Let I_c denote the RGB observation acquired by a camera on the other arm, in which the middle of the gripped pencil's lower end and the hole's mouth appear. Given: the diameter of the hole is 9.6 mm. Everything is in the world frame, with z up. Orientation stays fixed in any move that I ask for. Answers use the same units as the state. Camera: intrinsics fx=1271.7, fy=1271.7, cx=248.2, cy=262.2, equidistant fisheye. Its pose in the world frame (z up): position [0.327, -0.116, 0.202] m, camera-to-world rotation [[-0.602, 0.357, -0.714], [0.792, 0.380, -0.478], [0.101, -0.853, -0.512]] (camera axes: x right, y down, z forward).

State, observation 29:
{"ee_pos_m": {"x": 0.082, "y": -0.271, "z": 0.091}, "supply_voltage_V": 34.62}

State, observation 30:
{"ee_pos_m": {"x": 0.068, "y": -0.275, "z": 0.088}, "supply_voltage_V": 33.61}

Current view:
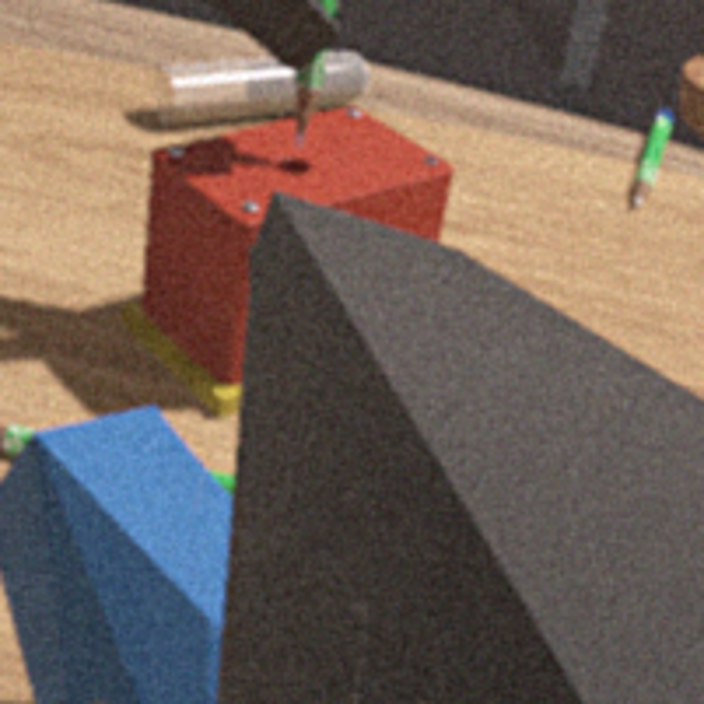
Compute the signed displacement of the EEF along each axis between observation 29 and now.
{"x": -0.014, "y": -0.004, "z": -0.003}

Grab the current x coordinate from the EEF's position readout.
0.068 m
